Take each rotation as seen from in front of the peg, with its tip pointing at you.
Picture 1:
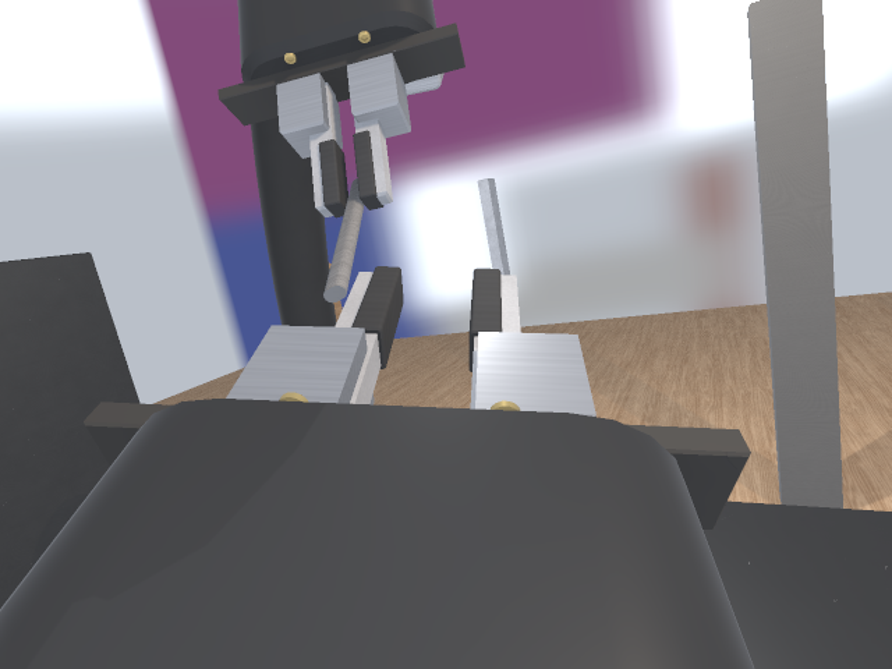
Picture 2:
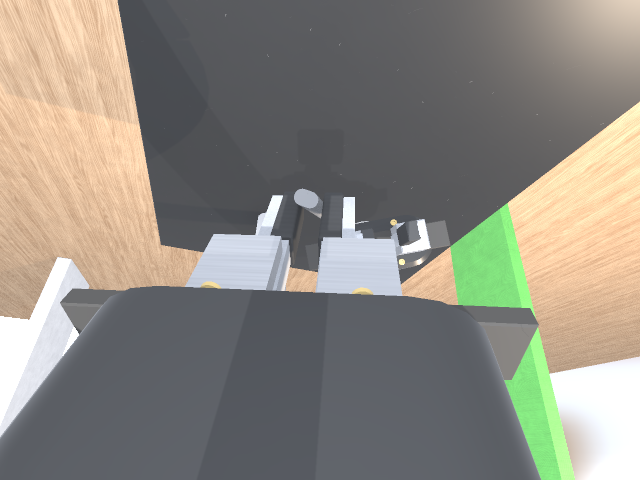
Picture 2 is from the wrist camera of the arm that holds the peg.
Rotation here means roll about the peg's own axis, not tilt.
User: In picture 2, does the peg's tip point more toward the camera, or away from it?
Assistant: Away

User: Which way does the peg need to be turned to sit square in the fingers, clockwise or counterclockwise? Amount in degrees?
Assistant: 18.5° clockwise
